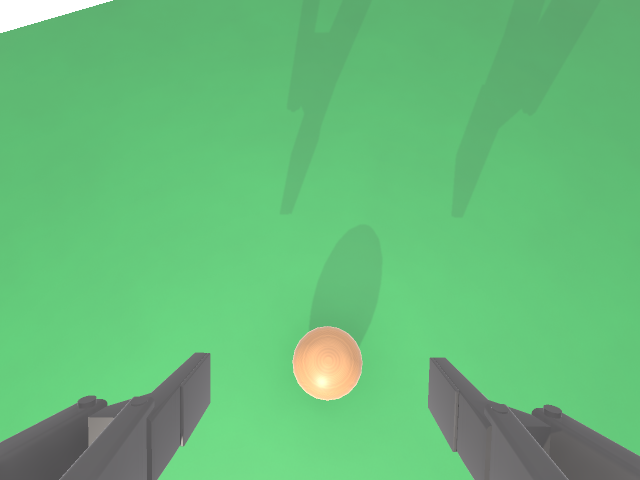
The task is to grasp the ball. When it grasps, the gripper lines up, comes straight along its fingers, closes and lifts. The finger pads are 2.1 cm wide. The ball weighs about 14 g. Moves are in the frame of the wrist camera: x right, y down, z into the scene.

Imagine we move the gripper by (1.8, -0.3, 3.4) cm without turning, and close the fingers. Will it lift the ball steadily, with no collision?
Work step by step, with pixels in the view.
Open fingertips: (266, 346) and (443, 350)
Their height above the table: 2.2 cm
Way in: clear.
The fingers overlap it by 1.7 cm from their tips.
Width at the pads: 3.5 cm
Once gripped, the pads press on it head-on.
Weight: about 14 g
Center of mass: (327, 362)
The pads can hold that.
Answer: Yes.

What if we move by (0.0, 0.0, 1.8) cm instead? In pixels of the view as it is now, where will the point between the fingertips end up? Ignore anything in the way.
(319, 364)

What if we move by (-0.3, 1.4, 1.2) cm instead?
(312, 400)

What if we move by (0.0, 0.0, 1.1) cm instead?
(319, 370)

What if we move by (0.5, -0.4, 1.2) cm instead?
(331, 359)

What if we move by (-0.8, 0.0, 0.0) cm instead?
(301, 380)

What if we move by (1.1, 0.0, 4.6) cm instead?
(339, 345)

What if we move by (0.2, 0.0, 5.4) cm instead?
(322, 342)
